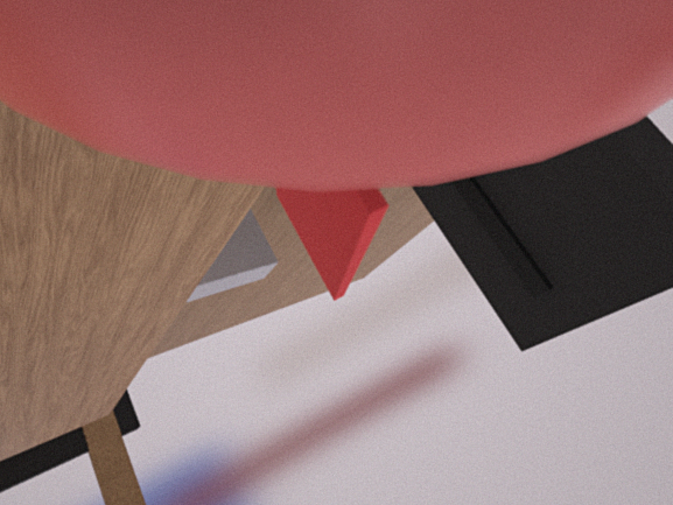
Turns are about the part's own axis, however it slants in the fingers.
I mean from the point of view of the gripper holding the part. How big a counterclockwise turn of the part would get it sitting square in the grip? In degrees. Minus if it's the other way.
-29

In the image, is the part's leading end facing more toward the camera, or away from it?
Away
